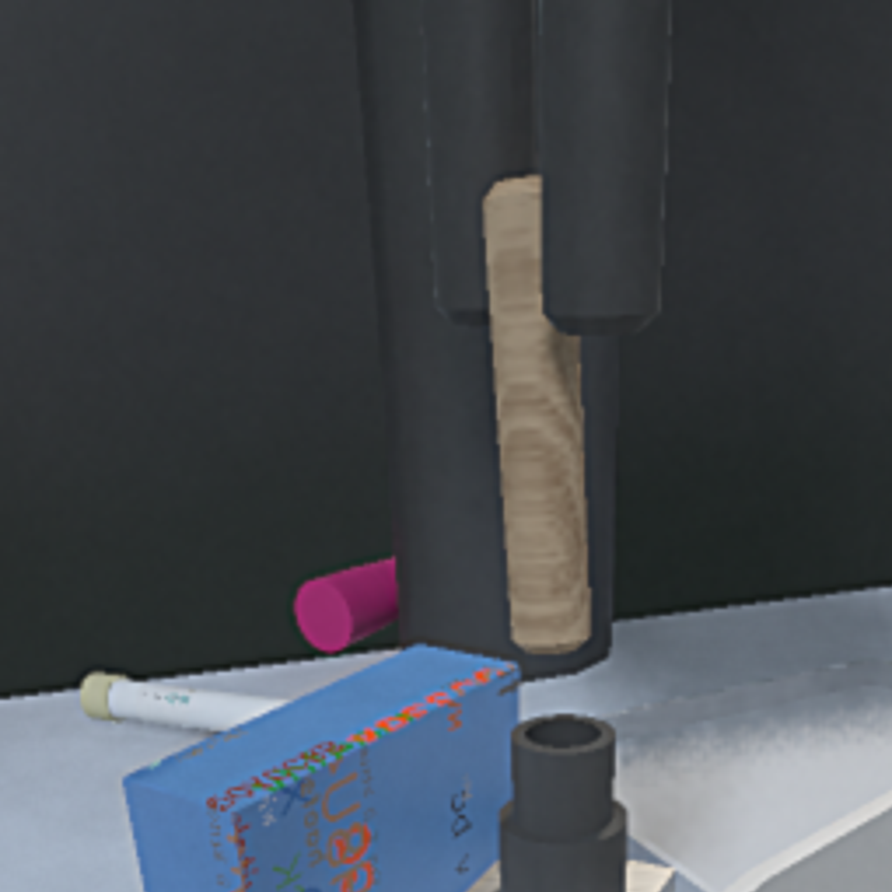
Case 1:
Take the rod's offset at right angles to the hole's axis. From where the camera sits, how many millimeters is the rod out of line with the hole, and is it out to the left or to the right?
1.4 mm, to the left

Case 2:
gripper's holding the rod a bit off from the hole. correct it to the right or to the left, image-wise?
to the right

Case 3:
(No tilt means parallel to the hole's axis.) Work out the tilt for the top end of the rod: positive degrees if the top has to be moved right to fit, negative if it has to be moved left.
+3°

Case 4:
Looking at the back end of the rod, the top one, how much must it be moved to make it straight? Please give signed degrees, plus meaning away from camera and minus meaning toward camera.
-4°

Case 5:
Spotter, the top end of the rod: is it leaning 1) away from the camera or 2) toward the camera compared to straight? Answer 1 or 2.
1

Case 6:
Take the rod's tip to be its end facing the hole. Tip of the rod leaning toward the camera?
Yes
